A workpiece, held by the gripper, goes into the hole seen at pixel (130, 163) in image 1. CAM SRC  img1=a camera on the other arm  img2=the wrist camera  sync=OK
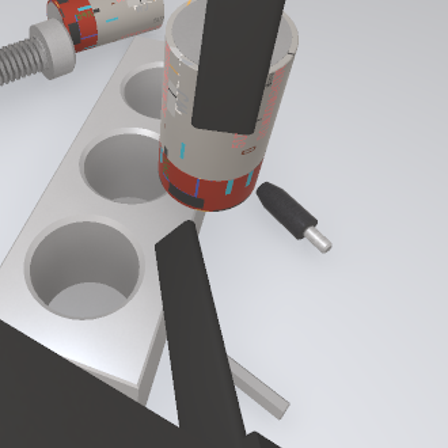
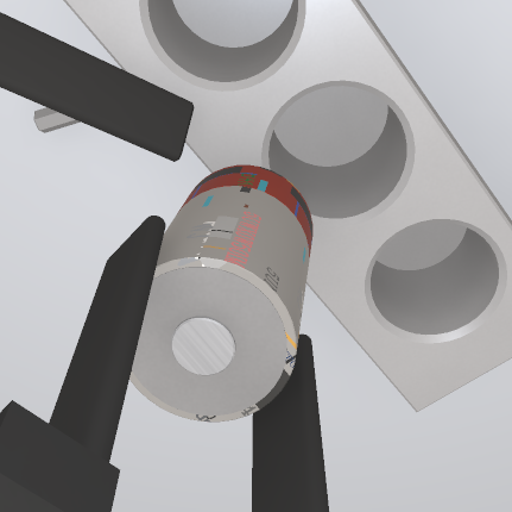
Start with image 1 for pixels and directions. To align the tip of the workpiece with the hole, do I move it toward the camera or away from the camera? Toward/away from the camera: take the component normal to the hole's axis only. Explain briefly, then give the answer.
Image 1: tip at (206, 170), hole at (130, 163)
Image 2: tip at (246, 229), hole at (337, 157)
Let g be the gap along the axis, d the offset away from image 1's camera, and s the offset to the right in image 1
s ≈ 26.6 mm
In image 1 it looks -1.7 mm out along the axis: 0.68 g + 0.73 d - 0.07 s = -1.7
In image 2 it looks -25.4 mm across the axis (right is positive): 0.61 d - 0.79 s = -25.4
Solving: g = 8.0 mm, d = -7.2 mm
So: Away

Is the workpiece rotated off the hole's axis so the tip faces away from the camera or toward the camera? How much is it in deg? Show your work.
If it were straight, the workpiece would be seen about 43° from end-on
It's seen about 36° from end-on
Its back end leans 43 - 36 = 7° toward the camera, so its tip points away from the camera
So: Away, 7 deg

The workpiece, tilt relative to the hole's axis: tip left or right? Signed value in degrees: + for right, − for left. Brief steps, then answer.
Tip at (206, 170)
20 mm back along its center line: (213, 133)
If it were straight, that would be at (214, 127)
The difference has a component of 0.7 px left
At about 3.27 px/mm, that's 0.7 / 3.27 = 0.2 mm
Its back end leans asin(0.2 / 20) = 1° that way, so its tip points right
So: 1
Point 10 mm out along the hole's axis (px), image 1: (131, 143)
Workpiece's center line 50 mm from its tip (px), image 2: (213, 317)
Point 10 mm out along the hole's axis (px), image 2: (340, 171)
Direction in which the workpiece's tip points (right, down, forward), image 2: [0.11, -0.40, 0.91]
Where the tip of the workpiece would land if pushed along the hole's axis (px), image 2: (248, 216)
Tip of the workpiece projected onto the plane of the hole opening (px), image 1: (204, 185)
